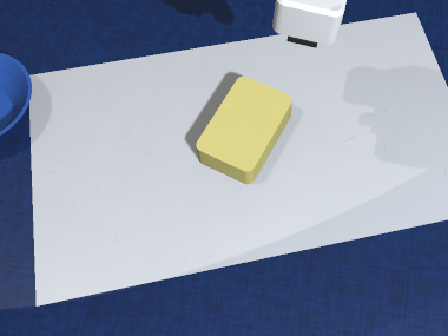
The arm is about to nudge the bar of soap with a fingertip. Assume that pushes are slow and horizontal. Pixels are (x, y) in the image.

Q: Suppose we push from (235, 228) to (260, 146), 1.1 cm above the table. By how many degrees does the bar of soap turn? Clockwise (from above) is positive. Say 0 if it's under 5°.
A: -14
